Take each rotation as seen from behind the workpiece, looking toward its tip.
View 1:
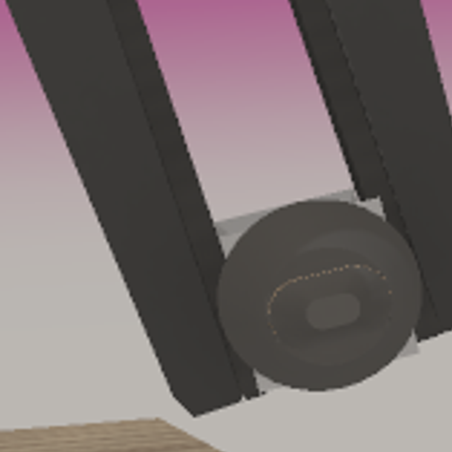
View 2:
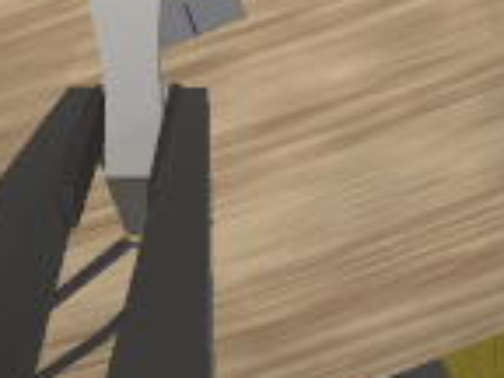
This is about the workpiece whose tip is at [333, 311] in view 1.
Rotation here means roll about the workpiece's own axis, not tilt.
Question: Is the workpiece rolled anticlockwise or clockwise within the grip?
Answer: Anticlockwise
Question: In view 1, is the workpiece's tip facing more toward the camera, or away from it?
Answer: Toward
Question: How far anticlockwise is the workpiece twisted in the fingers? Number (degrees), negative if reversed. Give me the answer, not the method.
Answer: 5
